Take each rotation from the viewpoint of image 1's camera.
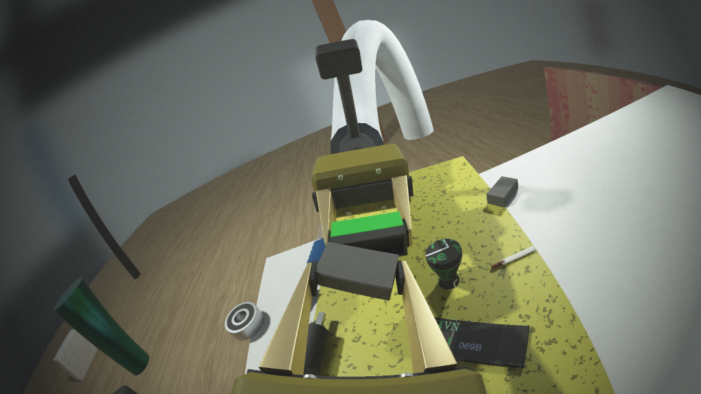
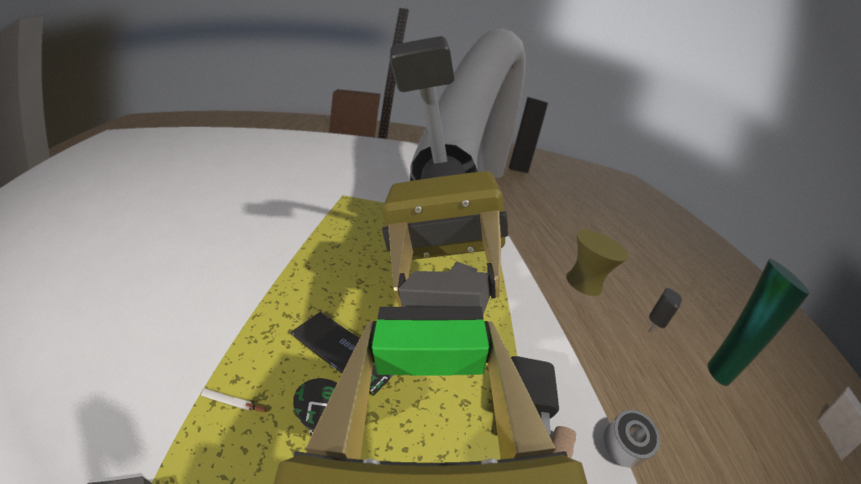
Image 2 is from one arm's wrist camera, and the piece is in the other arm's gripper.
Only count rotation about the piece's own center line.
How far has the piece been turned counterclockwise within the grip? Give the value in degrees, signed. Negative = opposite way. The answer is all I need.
2
